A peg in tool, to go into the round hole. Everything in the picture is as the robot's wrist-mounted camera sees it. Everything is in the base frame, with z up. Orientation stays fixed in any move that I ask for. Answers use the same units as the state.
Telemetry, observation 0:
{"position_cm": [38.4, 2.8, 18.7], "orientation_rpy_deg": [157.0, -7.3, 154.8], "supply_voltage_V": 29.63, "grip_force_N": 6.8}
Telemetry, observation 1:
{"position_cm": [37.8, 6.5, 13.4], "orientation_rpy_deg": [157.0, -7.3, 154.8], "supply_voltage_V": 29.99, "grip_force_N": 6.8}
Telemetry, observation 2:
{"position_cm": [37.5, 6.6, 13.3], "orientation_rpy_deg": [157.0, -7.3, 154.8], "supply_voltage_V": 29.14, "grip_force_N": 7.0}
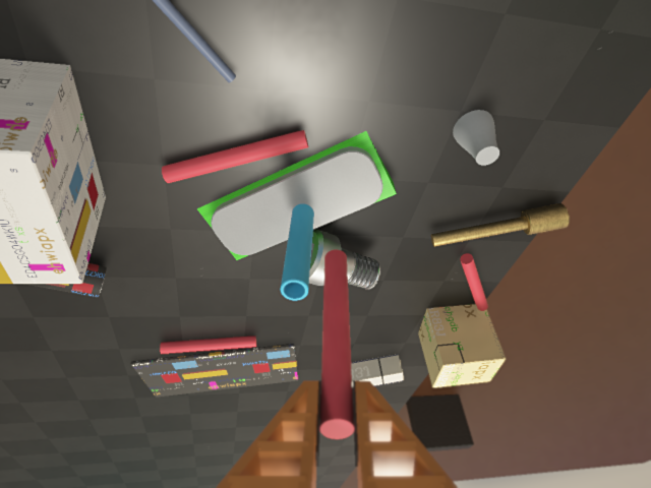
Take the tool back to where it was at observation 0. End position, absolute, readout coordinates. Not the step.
[38.4, 2.8, 18.7]

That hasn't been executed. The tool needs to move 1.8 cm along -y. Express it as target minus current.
[0.0, -1.8, 0.0]

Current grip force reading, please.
7.0 N
